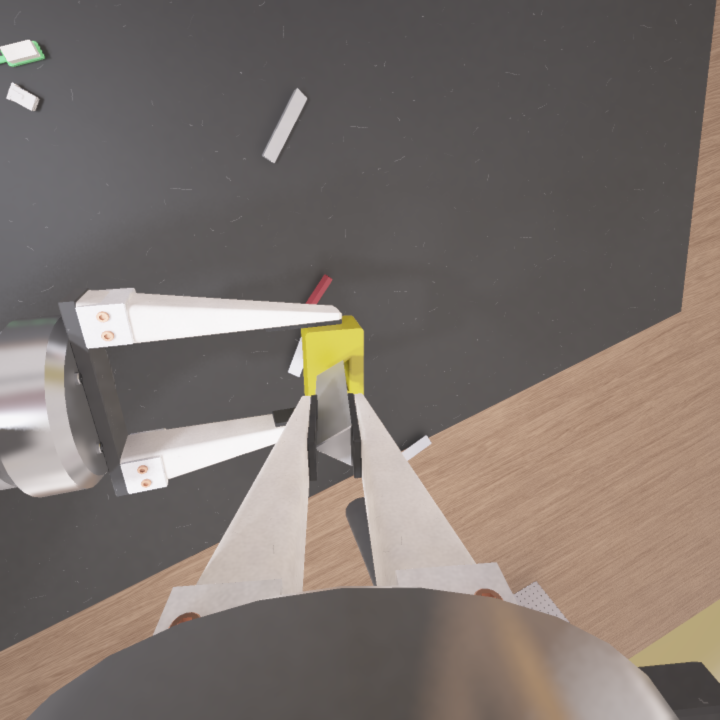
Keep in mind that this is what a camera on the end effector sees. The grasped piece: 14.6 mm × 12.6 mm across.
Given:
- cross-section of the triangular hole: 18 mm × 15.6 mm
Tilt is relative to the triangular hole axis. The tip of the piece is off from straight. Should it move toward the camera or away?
toward

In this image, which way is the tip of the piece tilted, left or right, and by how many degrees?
Right, 6.6 degrees

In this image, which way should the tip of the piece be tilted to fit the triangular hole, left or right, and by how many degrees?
Left, 6.6 degrees

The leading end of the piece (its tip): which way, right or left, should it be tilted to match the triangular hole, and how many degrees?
Left, 6.6°

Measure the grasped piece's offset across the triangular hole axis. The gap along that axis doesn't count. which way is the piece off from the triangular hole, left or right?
left

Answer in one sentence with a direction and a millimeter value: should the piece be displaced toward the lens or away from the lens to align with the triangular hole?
It should be displaced 7 mm away from the lens.

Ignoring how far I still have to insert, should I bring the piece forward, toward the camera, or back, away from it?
I should bring it back.

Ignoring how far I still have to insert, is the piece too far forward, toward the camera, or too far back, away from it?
It's too far forward.
